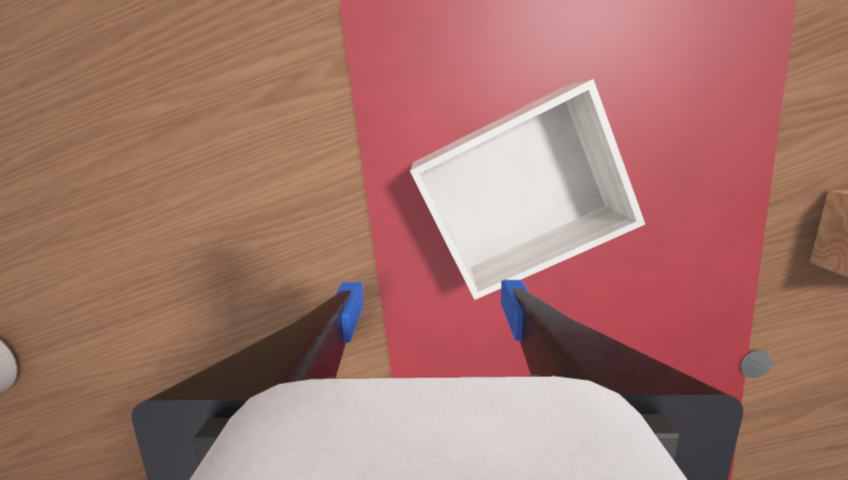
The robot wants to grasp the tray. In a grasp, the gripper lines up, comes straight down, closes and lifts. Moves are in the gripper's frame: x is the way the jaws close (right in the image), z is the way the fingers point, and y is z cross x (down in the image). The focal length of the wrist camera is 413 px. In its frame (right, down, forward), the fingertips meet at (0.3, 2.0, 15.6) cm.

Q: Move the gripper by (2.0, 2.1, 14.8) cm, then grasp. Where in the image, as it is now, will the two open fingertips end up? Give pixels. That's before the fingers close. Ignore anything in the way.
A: (423, 238) and (493, 237)

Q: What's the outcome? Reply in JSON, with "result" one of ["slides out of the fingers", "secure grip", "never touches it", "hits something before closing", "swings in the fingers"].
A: {"result": "secure grip"}
